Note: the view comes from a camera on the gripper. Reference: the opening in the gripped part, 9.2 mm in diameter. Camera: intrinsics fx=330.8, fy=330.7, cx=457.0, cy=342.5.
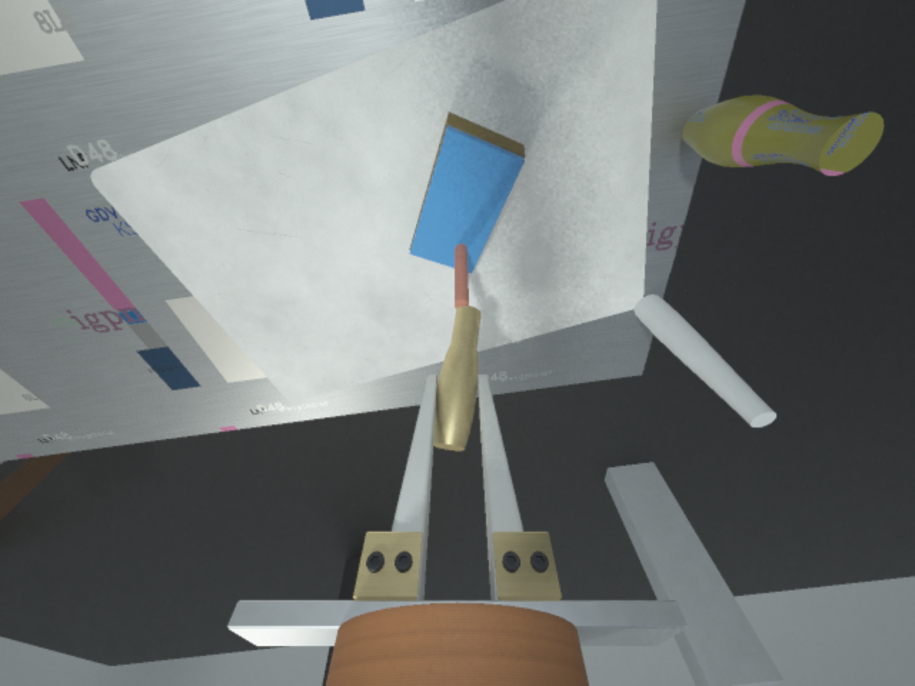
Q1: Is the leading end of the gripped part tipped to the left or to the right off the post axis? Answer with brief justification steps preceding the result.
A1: Leading end at (468, 312)
50 mm back along its center line: (455, 398)
If it were straight, that would be at (471, 384)
The difference has a component of 16.3 px to the left
At about 2.12 px/mm, that's 16.3 / 2.12 = 7.7 mm
Its rear end leans asin(7.7 / 50) = 9° that way, so its leading end points to the right
Final answer: right
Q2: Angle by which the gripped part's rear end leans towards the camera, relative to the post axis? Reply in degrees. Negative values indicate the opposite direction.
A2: -17
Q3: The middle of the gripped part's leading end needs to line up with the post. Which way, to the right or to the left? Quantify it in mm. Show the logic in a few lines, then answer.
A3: Leading end at (468, 312), post at (461, 305)
Gap along the axis ≈ 7.2 mm
Pushed straight on, it lands at (468, 304)
Its miss has a component of 6.7 px to the right
Scale that way ≈ 1.74 px/mm
Offset = 6.7 / 1.74 = 3.9 mm
Final answer: 3.9 mm left
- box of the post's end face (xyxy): [454, 299, 469, 310]
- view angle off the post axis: 39°
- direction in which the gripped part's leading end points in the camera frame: [0.14, -0.88, 0.45]
